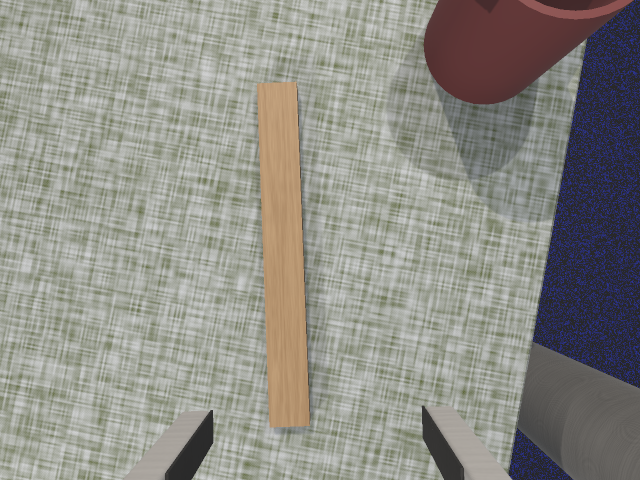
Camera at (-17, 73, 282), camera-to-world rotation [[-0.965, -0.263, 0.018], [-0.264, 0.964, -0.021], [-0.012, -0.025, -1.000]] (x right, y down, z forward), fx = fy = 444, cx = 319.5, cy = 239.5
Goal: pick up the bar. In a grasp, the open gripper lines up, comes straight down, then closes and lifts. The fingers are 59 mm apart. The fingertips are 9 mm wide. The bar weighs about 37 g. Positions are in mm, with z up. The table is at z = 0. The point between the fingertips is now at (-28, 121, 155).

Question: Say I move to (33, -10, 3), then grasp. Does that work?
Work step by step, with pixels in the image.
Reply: Open fingertips: (236, 105) and (329, 103)
Their height above the table: 3 mm
Way in: clear.
The fingers overlap it by 9 mm from their tips.
Width at the pads: 23 mm
Once gripped, the pads press on it head-on.
Weight: about 37 g
Center of mass: (284, 252), 94 mm horizontally from the middle of where it's gripped
The pads can hold that.
Answer: Yes

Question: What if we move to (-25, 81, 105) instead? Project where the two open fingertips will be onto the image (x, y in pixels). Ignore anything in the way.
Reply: (265, 278) and (413, 274)

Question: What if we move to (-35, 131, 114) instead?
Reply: (252, 413) and (409, 410)

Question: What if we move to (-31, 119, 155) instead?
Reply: (225, 423) and (434, 419)

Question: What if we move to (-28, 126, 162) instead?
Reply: (201, 456) and (422, 452)

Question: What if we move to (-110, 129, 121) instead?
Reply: (452, 473) and (619, 470)

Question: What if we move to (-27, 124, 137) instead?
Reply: (223, 412) and (405, 408)

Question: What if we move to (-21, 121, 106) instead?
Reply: (230, 372) and (379, 369)

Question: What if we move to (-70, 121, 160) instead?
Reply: (359, 473) and (576, 470)
